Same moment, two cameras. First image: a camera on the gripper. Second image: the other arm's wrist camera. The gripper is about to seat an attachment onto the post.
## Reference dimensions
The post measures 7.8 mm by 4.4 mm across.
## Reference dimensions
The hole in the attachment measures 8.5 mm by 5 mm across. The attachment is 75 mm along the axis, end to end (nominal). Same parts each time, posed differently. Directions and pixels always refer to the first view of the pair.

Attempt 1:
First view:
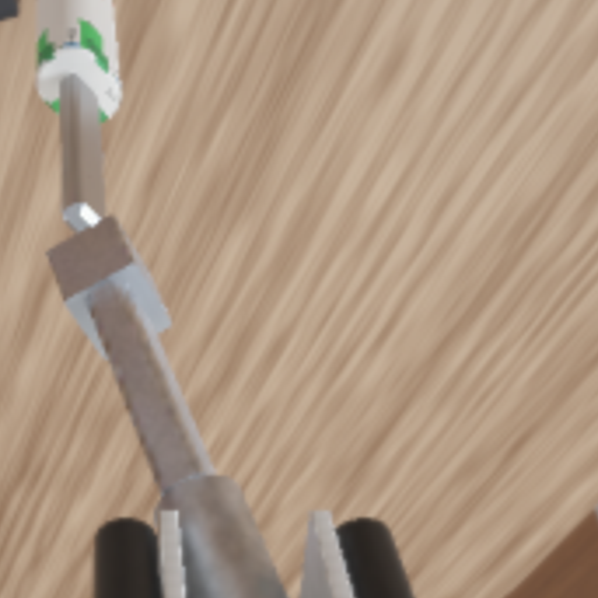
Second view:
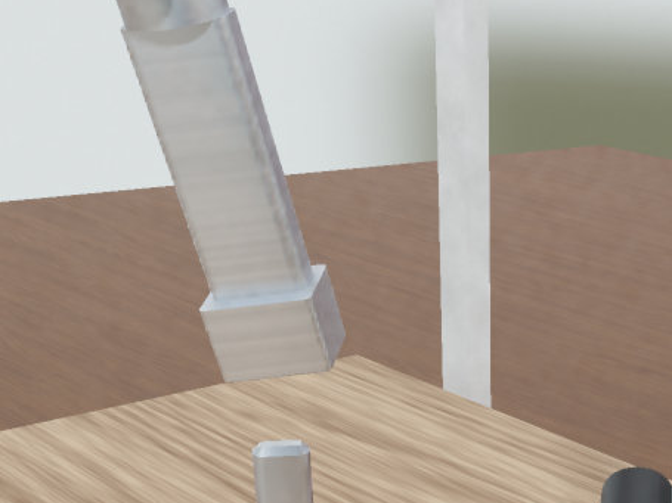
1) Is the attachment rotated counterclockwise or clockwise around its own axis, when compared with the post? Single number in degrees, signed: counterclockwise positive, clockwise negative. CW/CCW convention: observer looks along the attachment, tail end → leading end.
-13.7

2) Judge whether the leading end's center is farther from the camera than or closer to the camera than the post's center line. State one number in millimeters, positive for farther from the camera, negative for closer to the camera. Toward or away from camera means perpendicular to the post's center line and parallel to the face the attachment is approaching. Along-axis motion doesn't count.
-3.6

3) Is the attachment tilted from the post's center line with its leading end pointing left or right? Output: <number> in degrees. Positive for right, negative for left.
-13.3

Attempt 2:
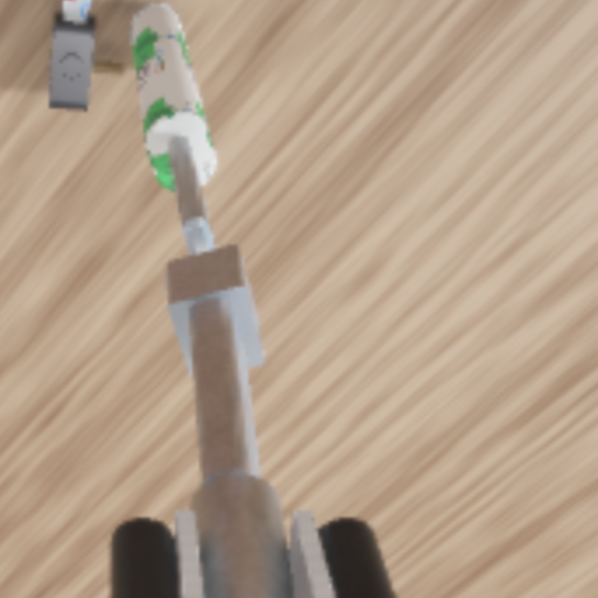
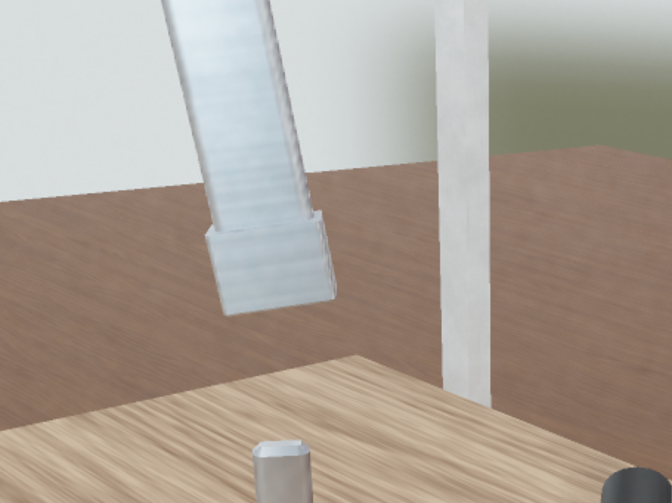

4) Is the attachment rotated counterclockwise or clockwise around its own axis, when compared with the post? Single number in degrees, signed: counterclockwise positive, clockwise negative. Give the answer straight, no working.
-1.2

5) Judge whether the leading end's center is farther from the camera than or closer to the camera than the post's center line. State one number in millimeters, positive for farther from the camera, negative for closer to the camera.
-1.7

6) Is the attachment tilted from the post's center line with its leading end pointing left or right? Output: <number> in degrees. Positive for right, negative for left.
3.5

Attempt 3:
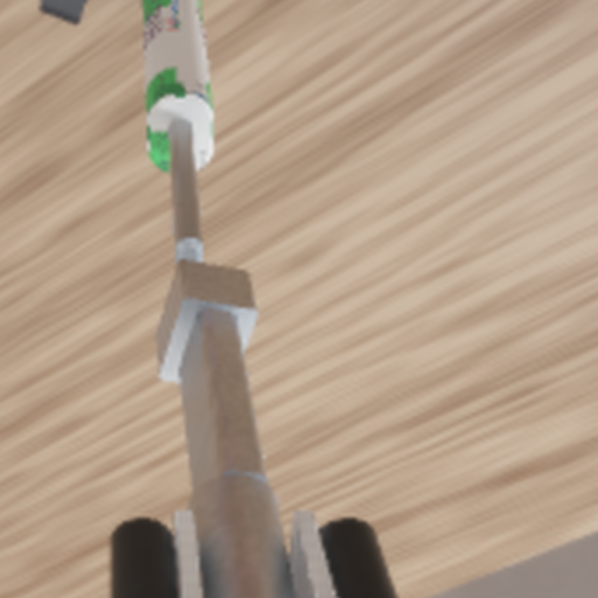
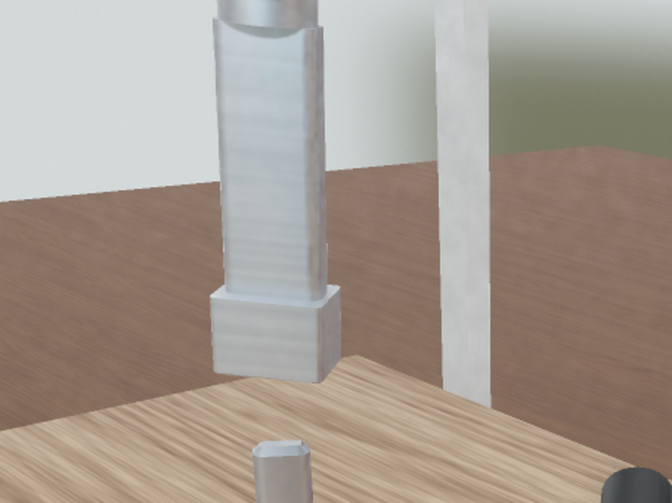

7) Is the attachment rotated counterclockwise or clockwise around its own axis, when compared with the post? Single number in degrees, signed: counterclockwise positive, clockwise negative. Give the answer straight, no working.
-15.8

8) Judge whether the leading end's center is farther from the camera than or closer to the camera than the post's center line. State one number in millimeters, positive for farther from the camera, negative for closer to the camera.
-0.5

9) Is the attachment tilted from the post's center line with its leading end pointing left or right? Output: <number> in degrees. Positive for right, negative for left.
-2.0
